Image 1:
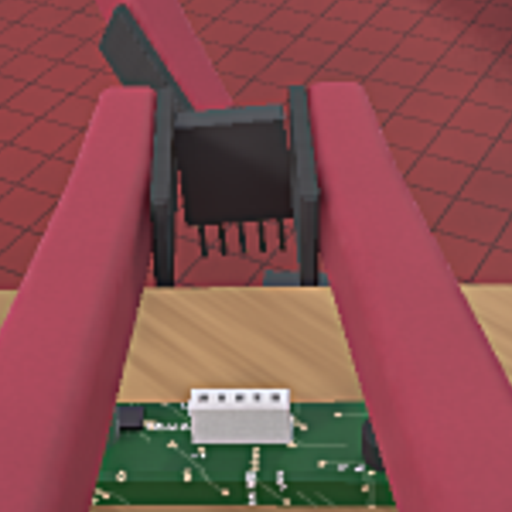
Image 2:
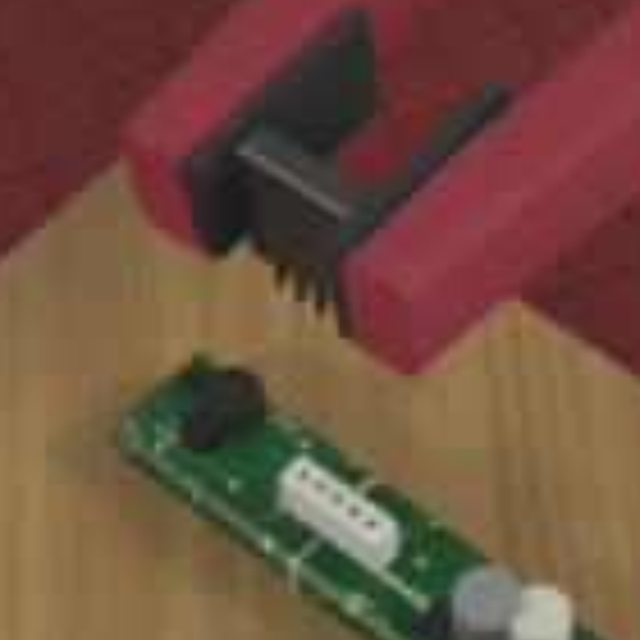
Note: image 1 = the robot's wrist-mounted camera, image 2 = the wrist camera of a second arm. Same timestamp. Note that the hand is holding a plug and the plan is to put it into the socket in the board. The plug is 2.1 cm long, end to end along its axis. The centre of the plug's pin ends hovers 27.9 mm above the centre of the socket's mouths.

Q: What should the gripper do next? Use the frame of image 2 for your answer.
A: Turn the plug 2.8° clockwise, as seen from its top. Shift the plug 1.3 mm left and 3.9 mm toward the camera. Then slide it straight in.
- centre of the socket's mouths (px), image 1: (239, 396)
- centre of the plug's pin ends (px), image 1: (243, 252)
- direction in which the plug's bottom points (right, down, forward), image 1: [0.12, 0.89, 0.44]
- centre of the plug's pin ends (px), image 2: (321, 312)
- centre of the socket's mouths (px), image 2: (337, 497)
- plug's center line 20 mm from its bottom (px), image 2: (307, 178)
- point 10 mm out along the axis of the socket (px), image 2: (329, 447)
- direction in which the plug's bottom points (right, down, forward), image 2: [0.00, 0.47, 0.88]
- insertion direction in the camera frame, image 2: [0.03, 0.49, 0.87]
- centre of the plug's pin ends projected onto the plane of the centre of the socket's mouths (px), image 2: (344, 466)
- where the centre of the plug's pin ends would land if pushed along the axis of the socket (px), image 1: (254, 414)
